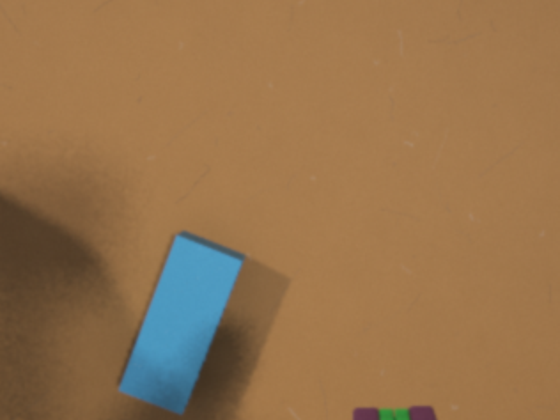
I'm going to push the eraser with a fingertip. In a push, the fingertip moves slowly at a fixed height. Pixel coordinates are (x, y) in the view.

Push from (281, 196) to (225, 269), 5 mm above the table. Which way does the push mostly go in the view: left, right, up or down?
down

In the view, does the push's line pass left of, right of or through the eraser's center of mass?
Through it

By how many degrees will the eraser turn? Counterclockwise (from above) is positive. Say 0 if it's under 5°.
0
